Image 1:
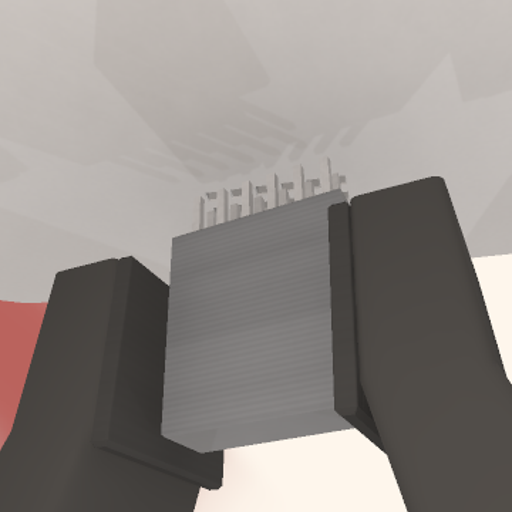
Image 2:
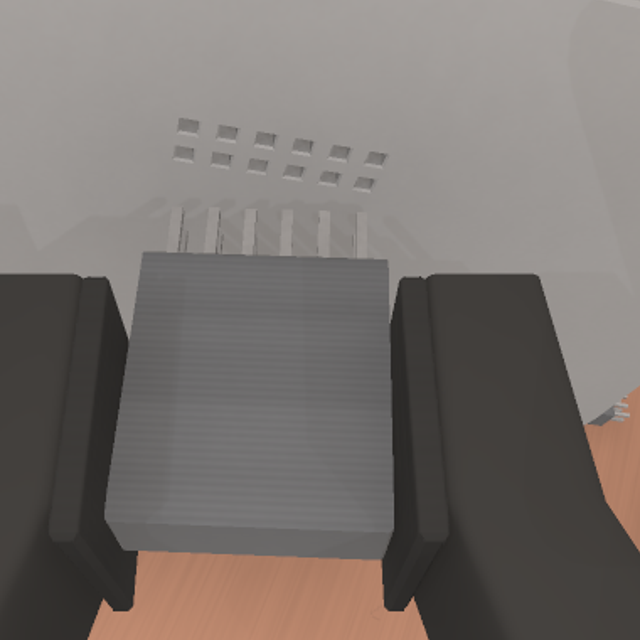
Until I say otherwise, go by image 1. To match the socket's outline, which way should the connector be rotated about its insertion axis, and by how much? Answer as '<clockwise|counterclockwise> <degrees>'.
clockwise 12.9
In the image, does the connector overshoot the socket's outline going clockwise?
No.
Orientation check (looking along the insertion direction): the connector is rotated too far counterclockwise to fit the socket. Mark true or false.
True
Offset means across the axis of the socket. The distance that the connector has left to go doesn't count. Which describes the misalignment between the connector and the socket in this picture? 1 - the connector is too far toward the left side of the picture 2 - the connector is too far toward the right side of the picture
1
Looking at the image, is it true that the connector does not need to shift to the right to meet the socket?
No
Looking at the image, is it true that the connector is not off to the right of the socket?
Yes
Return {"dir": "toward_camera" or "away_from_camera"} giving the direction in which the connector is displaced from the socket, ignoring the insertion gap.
{"dir": "toward_camera"}
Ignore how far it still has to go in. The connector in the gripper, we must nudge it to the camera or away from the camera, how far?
Away from the camera, 5.9 mm.
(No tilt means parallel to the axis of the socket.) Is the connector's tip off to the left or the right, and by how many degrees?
The left, 1.6°
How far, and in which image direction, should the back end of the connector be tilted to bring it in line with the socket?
1.6° to the left
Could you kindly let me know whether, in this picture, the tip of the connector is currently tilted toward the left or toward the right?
The tip is tilted toward the left.
